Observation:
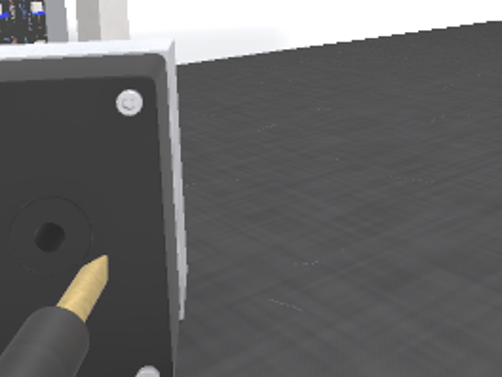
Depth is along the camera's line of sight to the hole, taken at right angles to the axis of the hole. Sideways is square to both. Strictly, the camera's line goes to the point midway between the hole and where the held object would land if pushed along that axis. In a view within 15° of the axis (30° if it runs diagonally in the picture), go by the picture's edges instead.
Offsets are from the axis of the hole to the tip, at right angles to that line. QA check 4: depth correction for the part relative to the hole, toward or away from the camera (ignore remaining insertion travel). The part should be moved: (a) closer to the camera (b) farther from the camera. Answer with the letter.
b
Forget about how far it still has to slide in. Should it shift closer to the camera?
No
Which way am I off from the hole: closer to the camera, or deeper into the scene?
Closer to the camera.
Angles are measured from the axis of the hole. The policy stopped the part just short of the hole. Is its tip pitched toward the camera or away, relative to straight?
Its tip is pitched toward the camera.
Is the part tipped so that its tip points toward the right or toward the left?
Its tip points toward the right.
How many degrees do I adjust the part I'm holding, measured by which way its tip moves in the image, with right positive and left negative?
-6°
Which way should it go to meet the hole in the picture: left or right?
Left
